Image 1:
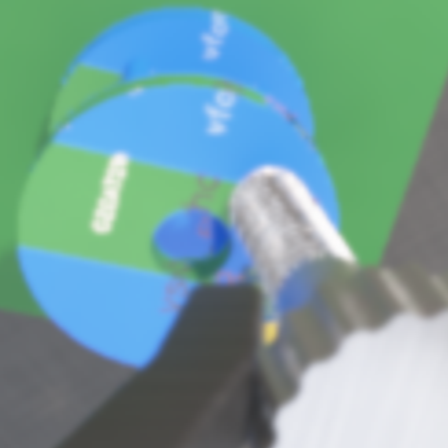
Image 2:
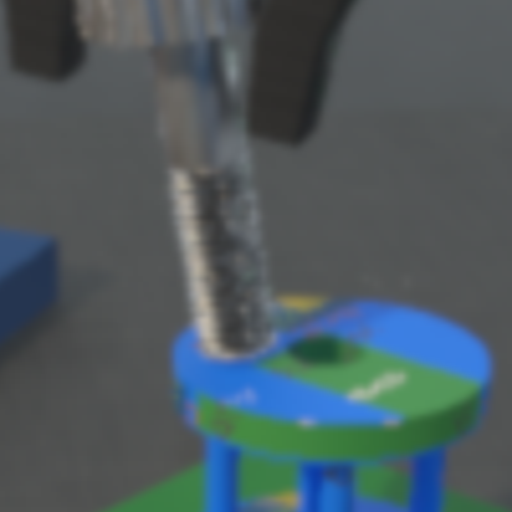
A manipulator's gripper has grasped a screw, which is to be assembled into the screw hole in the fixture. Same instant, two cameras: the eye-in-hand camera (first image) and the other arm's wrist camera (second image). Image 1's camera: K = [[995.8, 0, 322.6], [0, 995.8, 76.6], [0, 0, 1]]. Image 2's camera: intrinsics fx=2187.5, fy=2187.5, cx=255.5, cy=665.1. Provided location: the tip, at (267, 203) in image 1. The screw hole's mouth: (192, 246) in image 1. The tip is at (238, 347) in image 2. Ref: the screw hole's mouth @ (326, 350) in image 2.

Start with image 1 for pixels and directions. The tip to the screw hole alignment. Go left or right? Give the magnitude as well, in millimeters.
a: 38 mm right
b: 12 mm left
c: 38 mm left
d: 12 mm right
b
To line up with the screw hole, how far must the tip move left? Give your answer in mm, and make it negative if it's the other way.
12
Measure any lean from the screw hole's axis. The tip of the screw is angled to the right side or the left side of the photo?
It is angled to the left side.
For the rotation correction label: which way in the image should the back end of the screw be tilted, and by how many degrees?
Left, 9.4°
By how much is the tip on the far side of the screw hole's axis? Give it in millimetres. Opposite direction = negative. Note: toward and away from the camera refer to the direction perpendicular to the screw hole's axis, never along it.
-7
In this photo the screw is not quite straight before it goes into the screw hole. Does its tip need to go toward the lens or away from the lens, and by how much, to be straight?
Toward the lens, 3.1°
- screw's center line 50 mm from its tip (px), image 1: (376, 387)
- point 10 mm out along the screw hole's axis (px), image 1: (192, 280)
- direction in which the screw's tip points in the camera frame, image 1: [-0.28, -0.27, 0.92]
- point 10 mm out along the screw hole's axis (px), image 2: (329, 288)
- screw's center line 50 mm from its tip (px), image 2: (184, 17)
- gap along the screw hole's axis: 1 mm
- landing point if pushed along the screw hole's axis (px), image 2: (238, 354)
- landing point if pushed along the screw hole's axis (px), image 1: (266, 200)
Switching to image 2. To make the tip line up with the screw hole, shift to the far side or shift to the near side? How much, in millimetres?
far side, 3 mm
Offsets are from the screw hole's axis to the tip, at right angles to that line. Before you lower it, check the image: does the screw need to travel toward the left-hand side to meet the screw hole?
No
